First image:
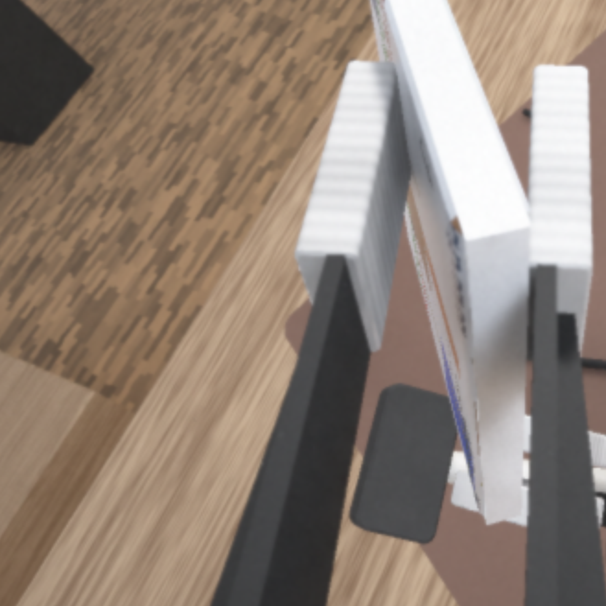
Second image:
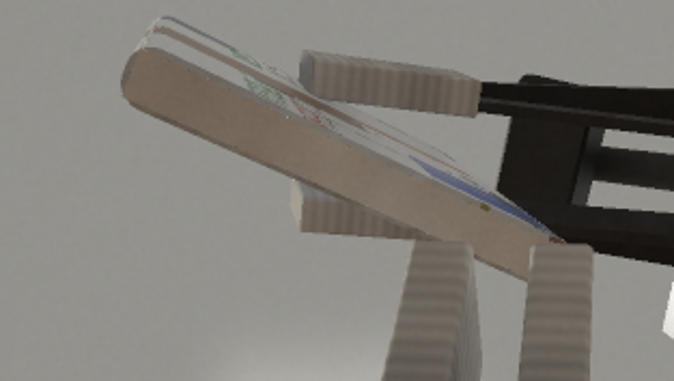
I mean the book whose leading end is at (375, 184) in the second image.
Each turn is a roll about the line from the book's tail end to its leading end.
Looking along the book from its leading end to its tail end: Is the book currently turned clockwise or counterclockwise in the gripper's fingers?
Clockwise
